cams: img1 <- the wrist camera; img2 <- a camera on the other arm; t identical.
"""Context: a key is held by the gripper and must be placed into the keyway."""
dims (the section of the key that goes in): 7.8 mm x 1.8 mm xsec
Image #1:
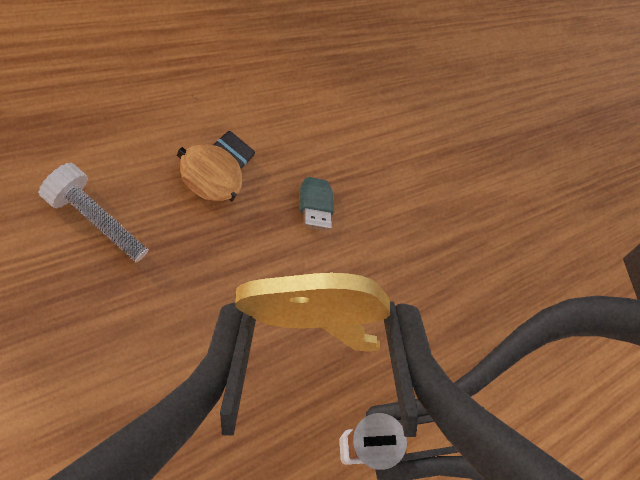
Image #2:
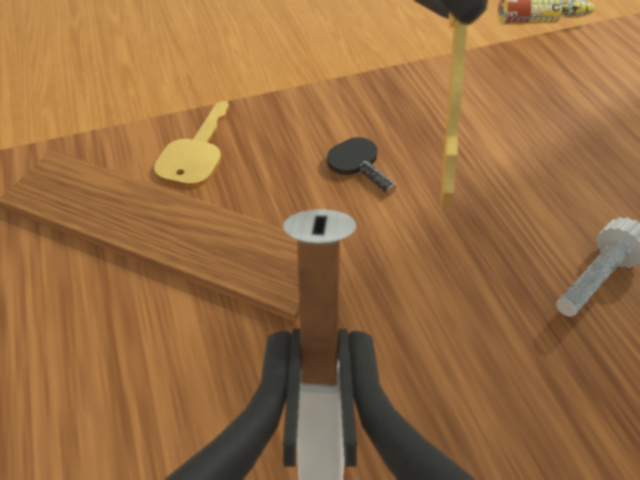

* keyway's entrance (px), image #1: (379, 440)
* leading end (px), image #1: (371, 347)
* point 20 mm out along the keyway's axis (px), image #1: (388, 437)
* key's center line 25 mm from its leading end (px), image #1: (345, 327)
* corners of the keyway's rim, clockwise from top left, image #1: (363, 437), (395, 435), (396, 444), (364, 446)
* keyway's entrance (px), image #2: (319, 225)
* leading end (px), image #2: (445, 207)
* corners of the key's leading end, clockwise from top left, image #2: (440, 206), (450, 207), (451, 208), (441, 208)
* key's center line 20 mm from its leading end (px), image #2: (454, 95)
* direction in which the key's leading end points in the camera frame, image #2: [-0.04, 0.98, 0.17]
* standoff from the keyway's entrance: 4.2 mm
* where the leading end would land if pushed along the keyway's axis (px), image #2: (443, 228)
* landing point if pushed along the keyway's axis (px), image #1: (370, 350)
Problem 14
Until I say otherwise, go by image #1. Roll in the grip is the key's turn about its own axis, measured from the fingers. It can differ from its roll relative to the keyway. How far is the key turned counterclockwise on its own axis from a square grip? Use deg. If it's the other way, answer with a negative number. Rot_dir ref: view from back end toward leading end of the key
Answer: 0
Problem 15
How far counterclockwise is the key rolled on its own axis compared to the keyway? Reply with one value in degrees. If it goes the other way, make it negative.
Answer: -3
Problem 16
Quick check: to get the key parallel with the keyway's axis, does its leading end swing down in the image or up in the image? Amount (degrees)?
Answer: 0°
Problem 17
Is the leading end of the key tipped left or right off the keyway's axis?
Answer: right
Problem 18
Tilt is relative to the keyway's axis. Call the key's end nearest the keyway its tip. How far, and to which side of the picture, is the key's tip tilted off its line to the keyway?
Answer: 19° to the right
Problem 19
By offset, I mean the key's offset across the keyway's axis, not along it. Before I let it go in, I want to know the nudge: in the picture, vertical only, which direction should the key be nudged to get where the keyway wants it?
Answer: Down
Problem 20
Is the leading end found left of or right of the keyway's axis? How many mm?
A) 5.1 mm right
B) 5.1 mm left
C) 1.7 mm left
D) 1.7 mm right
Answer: C
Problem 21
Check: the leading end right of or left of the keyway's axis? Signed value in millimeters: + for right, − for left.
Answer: -1.7
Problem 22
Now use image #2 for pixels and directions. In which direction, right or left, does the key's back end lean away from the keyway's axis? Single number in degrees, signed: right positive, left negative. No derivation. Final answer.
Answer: +1
